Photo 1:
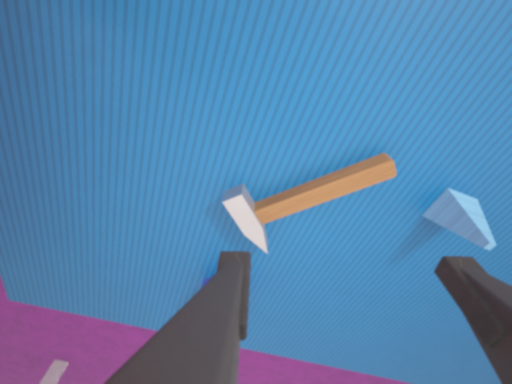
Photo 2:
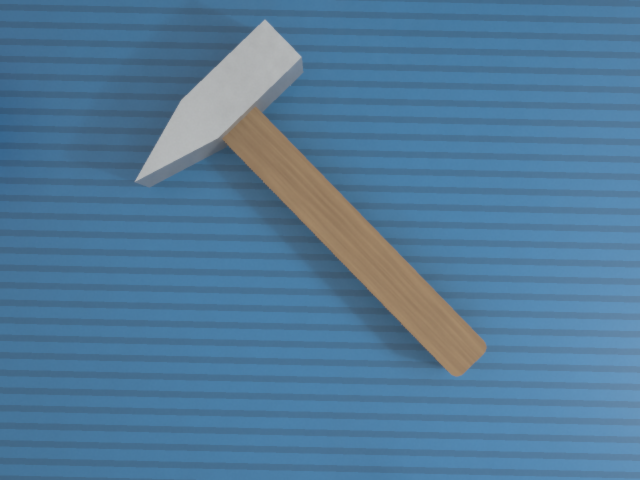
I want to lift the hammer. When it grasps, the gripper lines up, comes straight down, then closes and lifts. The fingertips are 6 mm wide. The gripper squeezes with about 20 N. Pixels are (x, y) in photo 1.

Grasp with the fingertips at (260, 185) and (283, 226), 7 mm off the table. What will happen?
It's held firmly, and lifts cleanly.
